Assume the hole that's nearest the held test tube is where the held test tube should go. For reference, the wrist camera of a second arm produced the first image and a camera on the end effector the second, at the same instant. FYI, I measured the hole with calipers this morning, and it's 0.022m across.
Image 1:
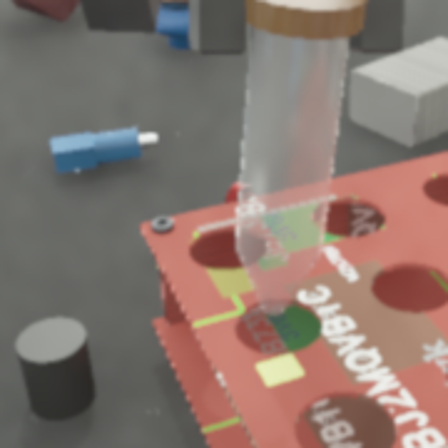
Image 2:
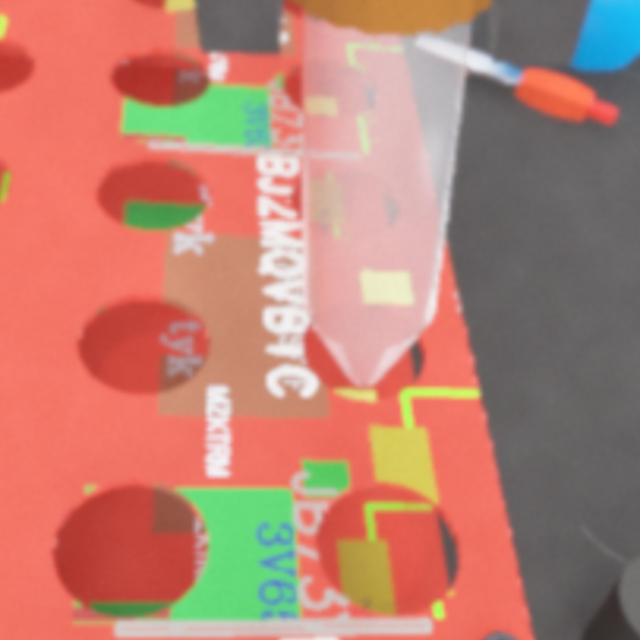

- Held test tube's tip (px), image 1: (272, 309)
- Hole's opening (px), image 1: (278, 325)
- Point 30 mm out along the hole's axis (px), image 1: (274, 222)
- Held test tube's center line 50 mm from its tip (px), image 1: (290, 128)
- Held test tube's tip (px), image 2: (363, 373)
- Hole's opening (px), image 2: (363, 349)
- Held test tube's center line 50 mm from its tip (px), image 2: (378, 141)
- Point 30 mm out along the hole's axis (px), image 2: (395, 224)
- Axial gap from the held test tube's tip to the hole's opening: 0.6 mm
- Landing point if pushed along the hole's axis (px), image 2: (363, 376)
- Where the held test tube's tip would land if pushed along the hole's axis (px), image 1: (272, 311)

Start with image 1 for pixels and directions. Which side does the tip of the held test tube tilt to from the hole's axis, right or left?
Left

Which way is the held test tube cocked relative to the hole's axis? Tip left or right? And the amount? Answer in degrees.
Left, 7°

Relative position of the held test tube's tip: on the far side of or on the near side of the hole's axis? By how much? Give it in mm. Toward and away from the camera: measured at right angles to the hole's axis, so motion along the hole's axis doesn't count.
Far side, 5.8 mm

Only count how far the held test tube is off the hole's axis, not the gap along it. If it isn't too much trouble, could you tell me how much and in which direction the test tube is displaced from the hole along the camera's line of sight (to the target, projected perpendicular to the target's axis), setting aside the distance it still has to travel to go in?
5.8 mm away from the camera

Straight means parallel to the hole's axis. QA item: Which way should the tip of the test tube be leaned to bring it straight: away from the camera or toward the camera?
The tip should be leaned 2° away from the camera.

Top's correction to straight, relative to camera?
2° toward the camera.

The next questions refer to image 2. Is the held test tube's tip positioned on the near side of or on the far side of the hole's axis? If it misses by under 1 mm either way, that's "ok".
Near side

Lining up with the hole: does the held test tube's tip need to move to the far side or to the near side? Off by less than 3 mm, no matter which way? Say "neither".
Far side
